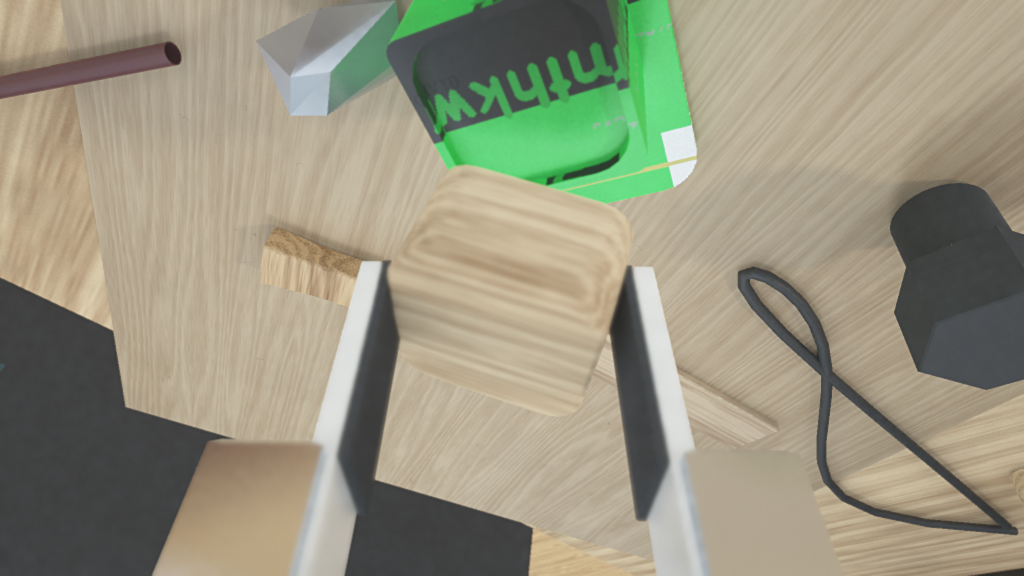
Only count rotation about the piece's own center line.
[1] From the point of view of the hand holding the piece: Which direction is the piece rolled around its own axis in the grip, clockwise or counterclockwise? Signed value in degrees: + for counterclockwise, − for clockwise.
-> -3
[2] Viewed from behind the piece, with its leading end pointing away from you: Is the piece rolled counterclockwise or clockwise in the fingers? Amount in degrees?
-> Clockwise, 3 degrees
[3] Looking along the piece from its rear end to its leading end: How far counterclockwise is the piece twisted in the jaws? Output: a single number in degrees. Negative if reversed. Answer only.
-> -3
